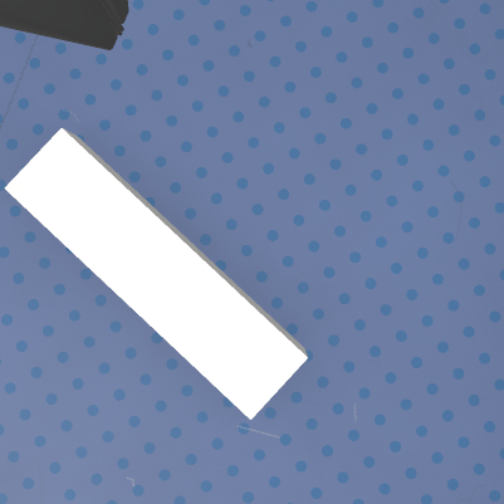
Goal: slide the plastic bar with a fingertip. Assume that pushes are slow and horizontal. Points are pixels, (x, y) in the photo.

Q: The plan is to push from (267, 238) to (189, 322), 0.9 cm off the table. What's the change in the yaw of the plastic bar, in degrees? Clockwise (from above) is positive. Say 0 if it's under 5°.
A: 24
